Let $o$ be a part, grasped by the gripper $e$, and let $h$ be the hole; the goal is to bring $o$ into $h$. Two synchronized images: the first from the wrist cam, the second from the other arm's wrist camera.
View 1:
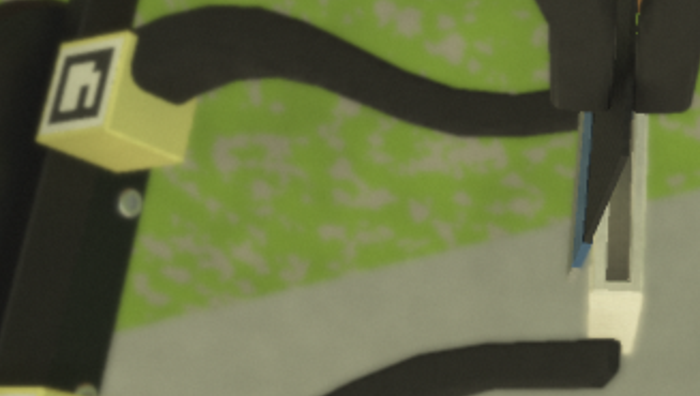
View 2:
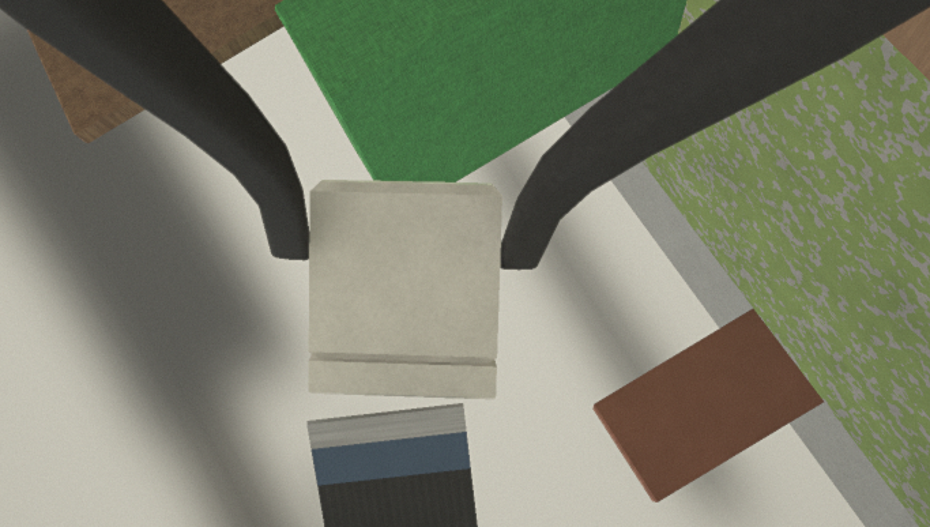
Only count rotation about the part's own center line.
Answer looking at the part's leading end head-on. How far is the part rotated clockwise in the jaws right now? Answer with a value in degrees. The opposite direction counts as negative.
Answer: -2.2
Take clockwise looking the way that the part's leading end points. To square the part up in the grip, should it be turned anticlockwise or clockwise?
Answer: Anticlockwise
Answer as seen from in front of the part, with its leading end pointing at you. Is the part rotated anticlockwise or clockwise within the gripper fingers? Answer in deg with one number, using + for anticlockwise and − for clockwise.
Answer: +2.2
